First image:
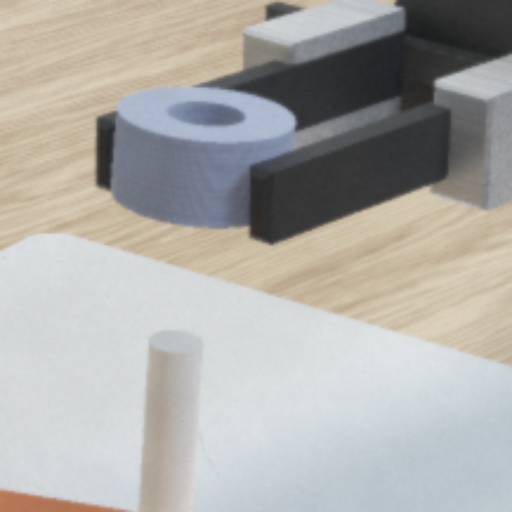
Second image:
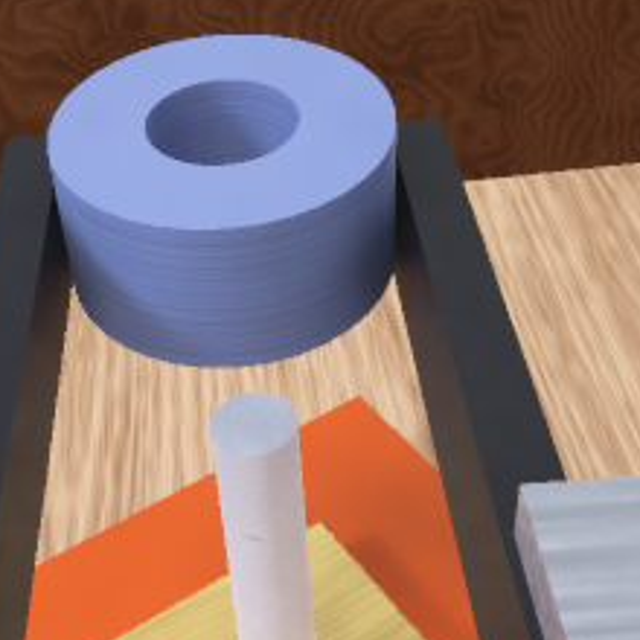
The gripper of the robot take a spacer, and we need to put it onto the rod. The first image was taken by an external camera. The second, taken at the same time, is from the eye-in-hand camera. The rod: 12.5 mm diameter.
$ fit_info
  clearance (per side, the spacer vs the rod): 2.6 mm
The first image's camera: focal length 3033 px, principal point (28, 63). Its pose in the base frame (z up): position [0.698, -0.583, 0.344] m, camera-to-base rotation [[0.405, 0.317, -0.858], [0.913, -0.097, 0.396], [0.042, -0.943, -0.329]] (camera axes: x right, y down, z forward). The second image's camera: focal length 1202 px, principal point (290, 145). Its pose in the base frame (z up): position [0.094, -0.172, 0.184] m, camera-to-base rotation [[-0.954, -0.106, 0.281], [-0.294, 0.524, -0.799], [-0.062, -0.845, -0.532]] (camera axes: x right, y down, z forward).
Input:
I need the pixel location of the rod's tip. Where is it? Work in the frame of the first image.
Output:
(176, 341)
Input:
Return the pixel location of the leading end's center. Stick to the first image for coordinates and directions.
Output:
(198, 198)
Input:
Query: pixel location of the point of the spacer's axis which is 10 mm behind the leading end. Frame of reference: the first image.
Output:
(202, 155)
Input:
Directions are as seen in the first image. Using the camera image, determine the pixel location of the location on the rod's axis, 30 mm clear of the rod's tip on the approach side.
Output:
(183, 218)
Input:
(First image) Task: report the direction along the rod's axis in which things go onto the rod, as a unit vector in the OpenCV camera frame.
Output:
[-0.04, 0.94, 0.33]
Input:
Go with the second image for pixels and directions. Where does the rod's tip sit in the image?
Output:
(253, 422)
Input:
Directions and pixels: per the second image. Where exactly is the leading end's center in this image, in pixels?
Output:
(234, 254)
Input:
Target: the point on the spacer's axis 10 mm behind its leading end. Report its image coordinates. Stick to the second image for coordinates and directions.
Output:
(228, 189)
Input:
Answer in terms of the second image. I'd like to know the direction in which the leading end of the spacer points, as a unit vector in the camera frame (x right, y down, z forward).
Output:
[0.05, 0.82, 0.57]
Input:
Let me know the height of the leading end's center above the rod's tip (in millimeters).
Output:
33.6 mm
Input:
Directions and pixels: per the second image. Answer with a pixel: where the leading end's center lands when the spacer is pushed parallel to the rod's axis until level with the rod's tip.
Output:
(255, 447)
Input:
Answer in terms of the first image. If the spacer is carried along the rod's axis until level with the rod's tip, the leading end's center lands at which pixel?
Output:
(189, 335)
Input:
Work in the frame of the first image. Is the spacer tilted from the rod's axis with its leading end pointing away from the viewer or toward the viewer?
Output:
Toward
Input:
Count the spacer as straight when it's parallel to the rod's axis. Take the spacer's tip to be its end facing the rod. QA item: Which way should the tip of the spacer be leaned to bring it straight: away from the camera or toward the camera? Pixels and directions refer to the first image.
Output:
The tip should be leaned 3° away from the camera.
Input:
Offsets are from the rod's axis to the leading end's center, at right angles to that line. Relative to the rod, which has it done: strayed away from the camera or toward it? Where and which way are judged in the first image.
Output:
away
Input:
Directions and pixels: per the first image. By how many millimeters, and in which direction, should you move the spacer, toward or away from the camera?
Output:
3.7 mm toward the camera
